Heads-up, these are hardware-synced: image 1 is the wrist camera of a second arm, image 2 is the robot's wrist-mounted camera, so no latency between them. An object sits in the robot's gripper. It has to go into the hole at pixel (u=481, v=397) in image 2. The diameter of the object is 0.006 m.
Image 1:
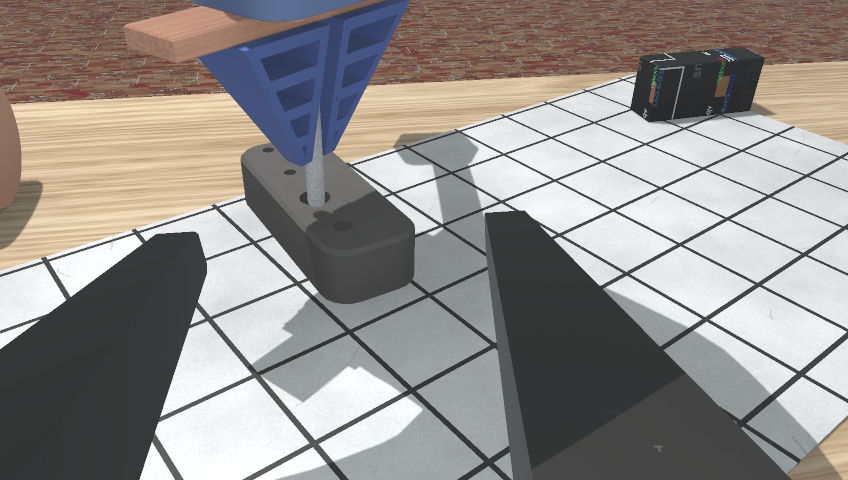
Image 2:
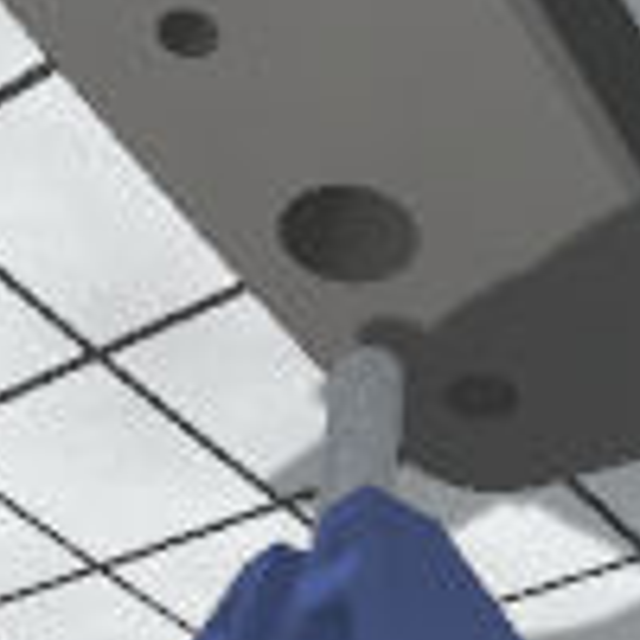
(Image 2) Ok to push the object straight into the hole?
Not yet. Move the object 10 mm right and 8 mm to the far side. Then push it straight in.
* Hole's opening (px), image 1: (343, 225)
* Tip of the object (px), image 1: (316, 206)
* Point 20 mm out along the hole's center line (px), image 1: (340, 173)
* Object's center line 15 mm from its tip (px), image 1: (314, 167)
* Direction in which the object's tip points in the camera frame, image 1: [-0.02, 0.84, 0.54]
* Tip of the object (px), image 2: (370, 354)
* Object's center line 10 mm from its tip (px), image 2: (360, 450)
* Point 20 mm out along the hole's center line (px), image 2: (471, 590)
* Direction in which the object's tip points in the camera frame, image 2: [0.00, -0.67, 0.74]
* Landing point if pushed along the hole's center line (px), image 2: (373, 330)
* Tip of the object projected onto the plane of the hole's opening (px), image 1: (317, 213)
